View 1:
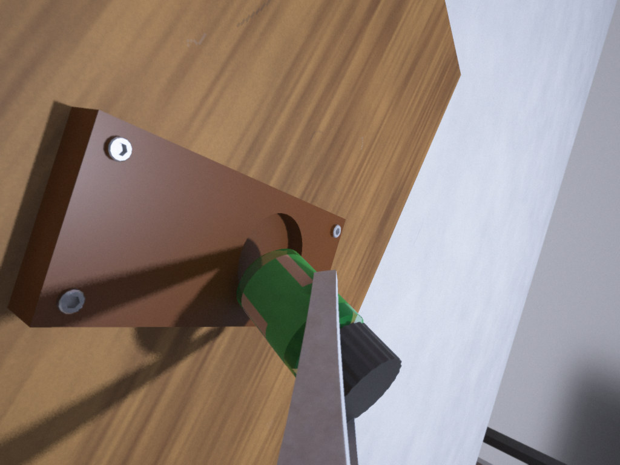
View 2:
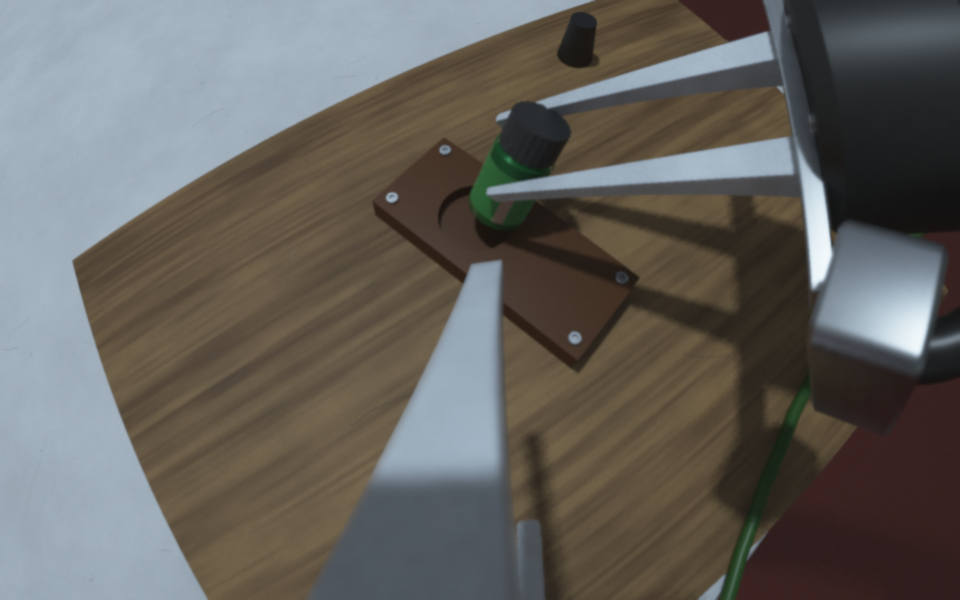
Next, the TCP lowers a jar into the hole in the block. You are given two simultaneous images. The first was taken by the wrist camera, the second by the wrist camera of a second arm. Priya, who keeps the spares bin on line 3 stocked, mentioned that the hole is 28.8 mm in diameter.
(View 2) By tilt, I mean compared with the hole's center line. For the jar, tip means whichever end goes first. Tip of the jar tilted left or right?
Left
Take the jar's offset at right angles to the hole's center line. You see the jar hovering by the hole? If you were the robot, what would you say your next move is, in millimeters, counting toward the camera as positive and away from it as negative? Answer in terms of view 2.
+1.2 mm
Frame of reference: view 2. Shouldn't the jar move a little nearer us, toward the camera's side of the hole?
Yes
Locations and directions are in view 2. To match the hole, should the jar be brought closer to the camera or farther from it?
Closer
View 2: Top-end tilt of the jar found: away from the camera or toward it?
The top end is tilted 16° away from the camera.
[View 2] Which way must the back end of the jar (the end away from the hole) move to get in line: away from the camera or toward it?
Toward it
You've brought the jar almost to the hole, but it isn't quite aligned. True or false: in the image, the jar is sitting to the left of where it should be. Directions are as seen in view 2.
False
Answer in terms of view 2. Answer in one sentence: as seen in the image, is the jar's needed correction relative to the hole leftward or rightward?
Its needed correction is leftward.
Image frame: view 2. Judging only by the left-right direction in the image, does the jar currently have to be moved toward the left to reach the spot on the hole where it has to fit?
Yes
